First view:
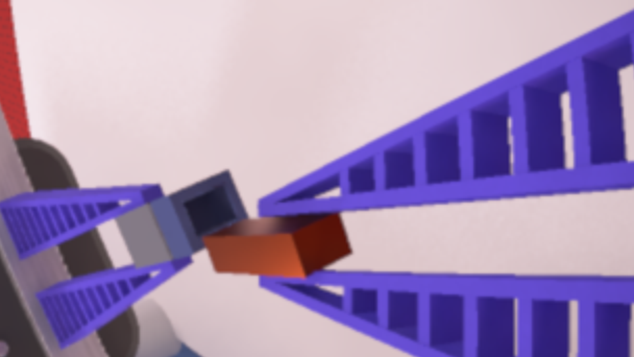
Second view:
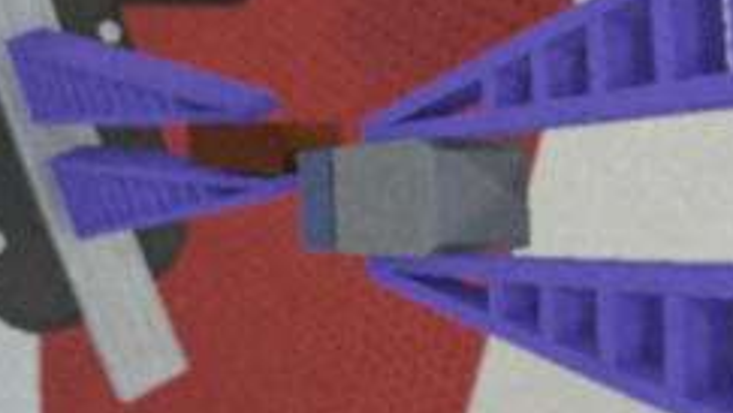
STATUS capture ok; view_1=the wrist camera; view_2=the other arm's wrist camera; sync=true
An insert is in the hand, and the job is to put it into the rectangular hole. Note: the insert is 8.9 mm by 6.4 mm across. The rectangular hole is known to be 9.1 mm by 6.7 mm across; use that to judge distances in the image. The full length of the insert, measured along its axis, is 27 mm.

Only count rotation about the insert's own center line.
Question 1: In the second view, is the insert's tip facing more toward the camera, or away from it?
toward

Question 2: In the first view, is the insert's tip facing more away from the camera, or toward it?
away

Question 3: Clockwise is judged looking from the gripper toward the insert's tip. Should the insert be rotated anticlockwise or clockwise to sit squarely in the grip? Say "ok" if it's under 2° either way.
clockwise

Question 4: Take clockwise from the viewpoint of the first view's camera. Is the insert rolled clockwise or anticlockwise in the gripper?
anticlockwise

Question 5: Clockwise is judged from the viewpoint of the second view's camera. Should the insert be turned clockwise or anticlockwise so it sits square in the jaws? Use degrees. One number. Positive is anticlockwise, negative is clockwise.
20.4
